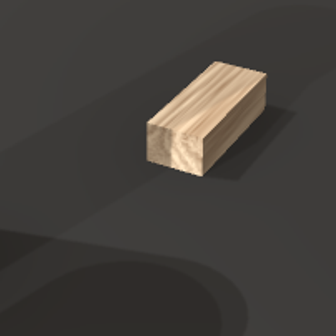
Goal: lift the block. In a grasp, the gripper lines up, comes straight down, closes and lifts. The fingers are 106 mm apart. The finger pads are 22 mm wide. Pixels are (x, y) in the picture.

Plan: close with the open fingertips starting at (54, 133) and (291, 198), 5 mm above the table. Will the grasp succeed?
Yes.
